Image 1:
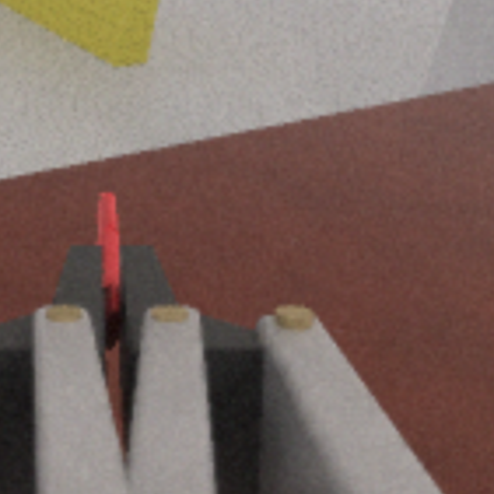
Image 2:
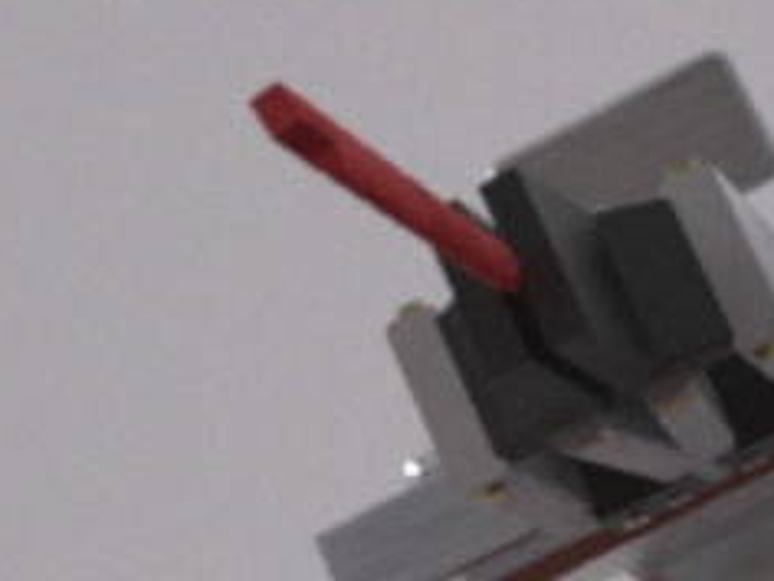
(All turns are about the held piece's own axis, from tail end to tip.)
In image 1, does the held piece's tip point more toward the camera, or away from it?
Away
